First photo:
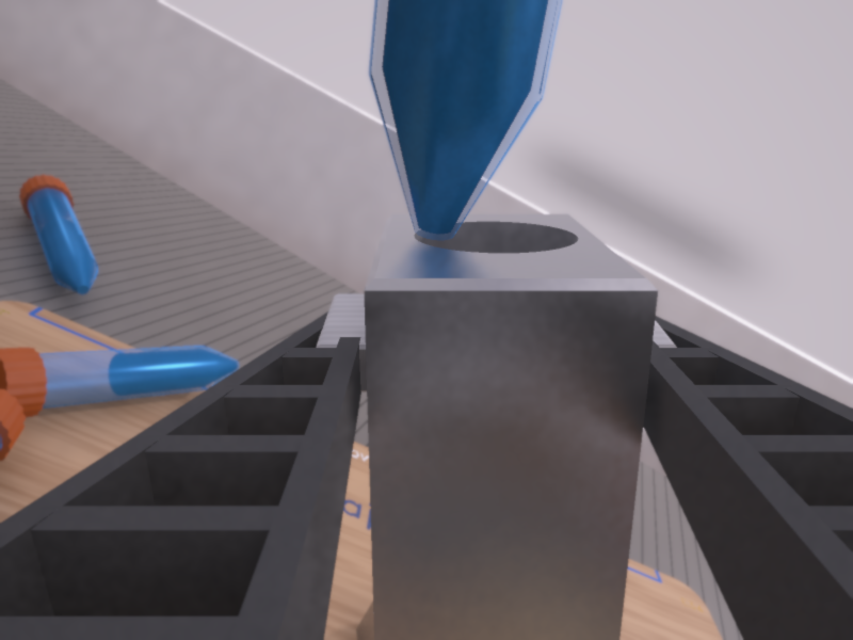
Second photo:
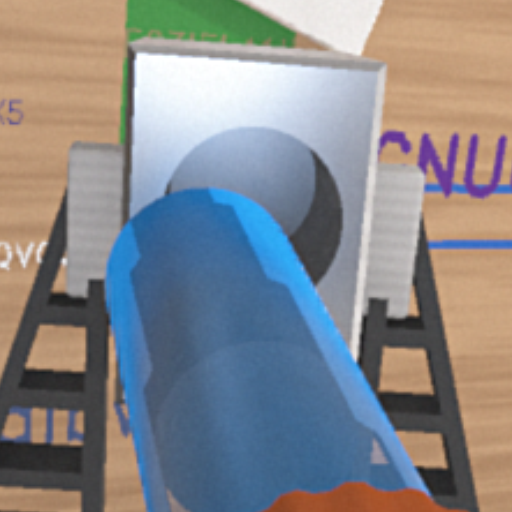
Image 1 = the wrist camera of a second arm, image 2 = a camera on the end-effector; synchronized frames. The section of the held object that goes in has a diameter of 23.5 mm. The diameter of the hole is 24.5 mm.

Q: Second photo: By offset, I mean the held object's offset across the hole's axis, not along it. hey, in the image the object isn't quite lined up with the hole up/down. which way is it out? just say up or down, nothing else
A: down
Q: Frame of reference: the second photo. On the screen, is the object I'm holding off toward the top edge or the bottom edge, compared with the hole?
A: bottom
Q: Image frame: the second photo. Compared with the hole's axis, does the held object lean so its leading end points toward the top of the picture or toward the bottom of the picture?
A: up
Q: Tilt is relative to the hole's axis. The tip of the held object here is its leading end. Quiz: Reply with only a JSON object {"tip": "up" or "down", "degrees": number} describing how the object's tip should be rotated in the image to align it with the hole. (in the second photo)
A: {"tip": "down", "degrees": 9}
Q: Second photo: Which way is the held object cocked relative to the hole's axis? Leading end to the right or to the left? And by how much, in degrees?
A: 7 degrees left
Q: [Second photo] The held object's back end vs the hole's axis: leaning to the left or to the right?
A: right
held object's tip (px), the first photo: [434, 233]
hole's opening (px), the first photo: [495, 235]
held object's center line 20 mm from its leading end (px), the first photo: [454, 93]
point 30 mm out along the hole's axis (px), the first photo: [502, 18]
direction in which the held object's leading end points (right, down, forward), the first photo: [-0.13, 0.88, 0.45]
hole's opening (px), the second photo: [251, 222]
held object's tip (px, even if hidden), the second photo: [182, 232]
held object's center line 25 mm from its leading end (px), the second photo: [204, 294]
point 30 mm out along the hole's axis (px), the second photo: [259, 255]
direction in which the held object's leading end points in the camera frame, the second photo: [-0.14, -0.52, 0.84]
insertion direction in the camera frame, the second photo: [-0.02, -0.38, 0.92]
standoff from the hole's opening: 1 mm
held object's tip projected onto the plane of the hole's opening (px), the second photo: [182, 231]
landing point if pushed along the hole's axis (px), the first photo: [434, 238]
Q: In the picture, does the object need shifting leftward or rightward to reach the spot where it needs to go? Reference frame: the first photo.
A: It needs shifting rightward.
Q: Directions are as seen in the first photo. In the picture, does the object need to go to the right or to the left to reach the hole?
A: It needs to go to the right.
